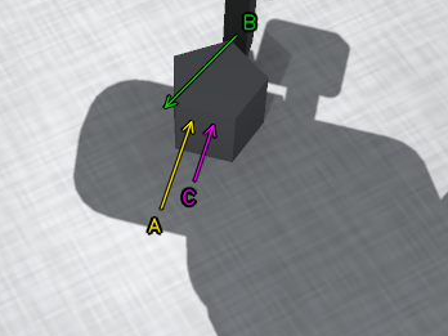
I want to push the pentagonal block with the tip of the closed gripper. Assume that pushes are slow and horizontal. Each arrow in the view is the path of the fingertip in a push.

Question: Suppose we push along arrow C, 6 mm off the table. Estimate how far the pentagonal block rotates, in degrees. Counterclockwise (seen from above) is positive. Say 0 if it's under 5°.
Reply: 0
